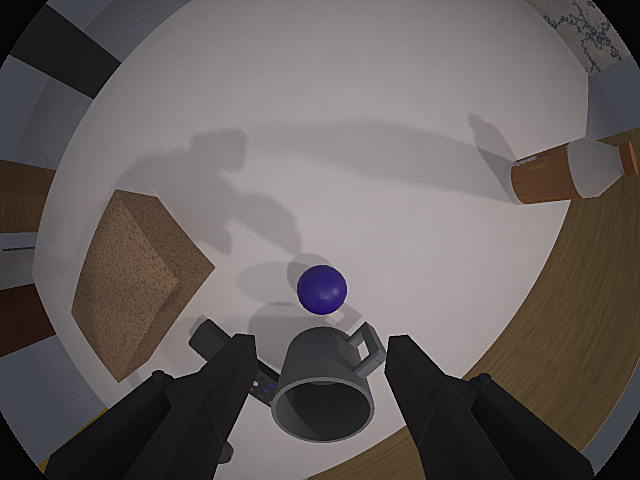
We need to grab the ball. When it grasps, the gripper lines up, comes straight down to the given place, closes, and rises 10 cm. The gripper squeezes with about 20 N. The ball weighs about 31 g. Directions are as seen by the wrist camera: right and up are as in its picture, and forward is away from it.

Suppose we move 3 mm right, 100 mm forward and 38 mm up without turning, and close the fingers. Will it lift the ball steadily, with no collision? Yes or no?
No

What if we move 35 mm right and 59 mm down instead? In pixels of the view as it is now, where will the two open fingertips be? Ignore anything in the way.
(329, 438) and (428, 426)

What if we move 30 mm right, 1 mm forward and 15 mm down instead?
(320, 381) and (435, 371)

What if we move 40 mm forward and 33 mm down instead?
(275, 368) and (366, 368)

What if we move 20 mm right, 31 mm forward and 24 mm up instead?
(303, 293) and (407, 291)

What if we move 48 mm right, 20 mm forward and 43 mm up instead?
(355, 261) and (457, 259)

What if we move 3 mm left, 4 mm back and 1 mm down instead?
(247, 360) and (381, 363)

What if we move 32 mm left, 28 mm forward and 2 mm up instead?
(219, 325) and (319, 332)

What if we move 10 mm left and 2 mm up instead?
(236, 349) and (365, 354)
